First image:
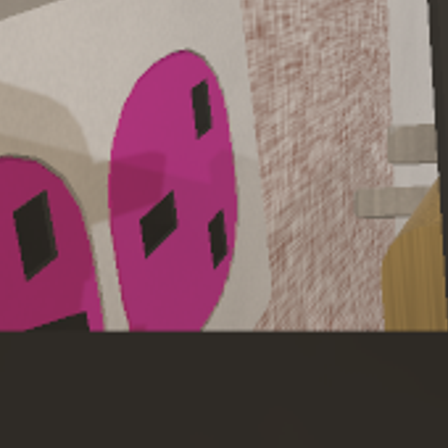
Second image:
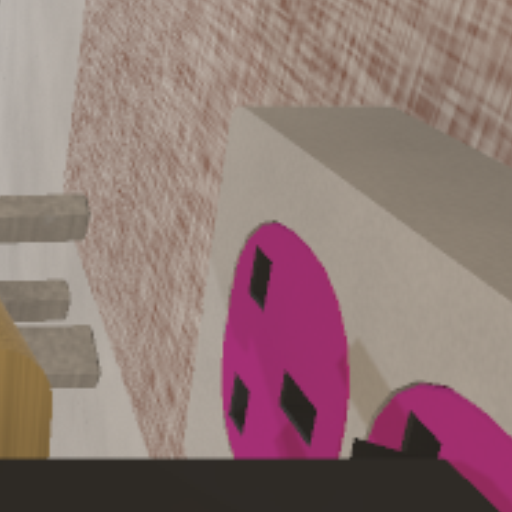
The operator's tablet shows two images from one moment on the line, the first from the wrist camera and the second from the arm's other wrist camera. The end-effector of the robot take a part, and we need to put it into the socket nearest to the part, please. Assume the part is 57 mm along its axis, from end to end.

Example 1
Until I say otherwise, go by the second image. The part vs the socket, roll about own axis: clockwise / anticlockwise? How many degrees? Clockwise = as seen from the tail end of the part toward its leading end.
clockwise, 28 degrees
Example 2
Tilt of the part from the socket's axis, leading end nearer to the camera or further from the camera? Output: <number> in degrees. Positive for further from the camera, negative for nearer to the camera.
-1
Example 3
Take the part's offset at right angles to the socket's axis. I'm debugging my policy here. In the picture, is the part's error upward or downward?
Upward
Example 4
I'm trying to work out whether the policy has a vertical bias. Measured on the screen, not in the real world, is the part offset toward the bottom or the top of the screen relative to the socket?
Top
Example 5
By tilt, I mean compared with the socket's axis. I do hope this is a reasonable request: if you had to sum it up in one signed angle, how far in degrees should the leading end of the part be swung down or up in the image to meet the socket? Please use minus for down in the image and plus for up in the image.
-2°
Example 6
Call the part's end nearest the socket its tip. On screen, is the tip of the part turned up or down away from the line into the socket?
up
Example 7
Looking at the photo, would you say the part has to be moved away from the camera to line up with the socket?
No
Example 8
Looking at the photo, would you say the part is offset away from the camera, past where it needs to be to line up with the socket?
Yes
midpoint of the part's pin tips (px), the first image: [374, 207]
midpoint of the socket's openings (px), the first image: [183, 200]
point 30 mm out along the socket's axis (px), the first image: [389, 198]
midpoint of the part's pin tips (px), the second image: [86, 312]
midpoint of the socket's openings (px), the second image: [274, 377]
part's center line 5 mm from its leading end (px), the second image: [53, 313]
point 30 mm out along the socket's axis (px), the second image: [64, 374]
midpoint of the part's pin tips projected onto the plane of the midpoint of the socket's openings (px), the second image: [256, 314]
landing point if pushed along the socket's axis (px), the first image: [211, 209]
